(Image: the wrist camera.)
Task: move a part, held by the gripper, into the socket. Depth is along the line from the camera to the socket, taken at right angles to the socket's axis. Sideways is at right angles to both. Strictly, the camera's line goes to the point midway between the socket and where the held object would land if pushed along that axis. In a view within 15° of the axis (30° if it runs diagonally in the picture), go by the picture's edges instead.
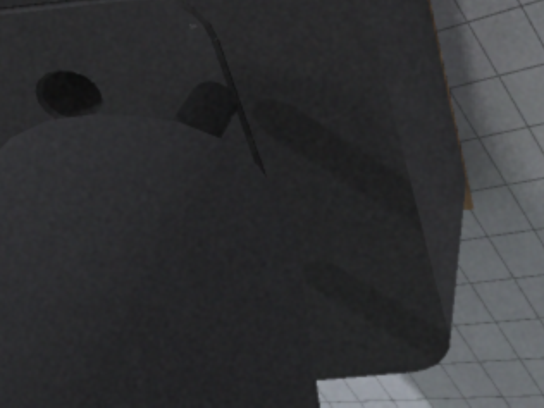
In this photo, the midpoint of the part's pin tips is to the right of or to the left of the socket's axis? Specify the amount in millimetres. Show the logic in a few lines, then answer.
Tip at [230, 183], socket at [106, 175]
Gap along the axis ≈ 3.1 mm
Pushed straight in, it lands at [239, 162]
Its miss has a component of 112.8 px to the right
Scale that way ≈ 10.43 px/mm
Offset = 112.8 / 10.43 = 10.8 mm
=> 10.8 mm right
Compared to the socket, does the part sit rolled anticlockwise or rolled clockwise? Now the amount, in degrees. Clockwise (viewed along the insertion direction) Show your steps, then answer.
Across its tip, its midline runs from [208, 183] to [252, 183]
Matched to the socket, that would run from [209, 185] to [251, 181]
So it's rolled about 7° clockwise
=> 7° clockwise
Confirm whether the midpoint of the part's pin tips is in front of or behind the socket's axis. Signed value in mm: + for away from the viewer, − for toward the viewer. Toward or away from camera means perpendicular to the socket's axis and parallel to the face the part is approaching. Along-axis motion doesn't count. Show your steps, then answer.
Tip at [230, 183], socket at [106, 175]
Gap along the axis ≈ 3.1 mm
Pushed straight in, it lands at [239, 162]
Its miss has a component of 63.7 px toward the viewer
Scale that way ≈ 7.56 px/mm
Offset = 63.7 / 7.56 = 8.4 mm
=> -8.4
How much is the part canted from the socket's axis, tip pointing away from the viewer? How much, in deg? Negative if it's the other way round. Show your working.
If it were straight, the part would be seen about 44° from end-on
It's seen about 40° from end-on
Its back end leans 44 - 40 = 4° toward the viewer, so its tip points away from the viewer
=> 4
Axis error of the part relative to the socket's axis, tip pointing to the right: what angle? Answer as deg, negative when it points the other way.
3
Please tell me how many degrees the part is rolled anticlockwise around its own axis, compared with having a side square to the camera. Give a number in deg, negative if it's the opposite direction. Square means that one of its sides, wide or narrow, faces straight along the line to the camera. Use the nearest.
29
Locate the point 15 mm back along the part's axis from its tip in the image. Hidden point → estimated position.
[174, 294]
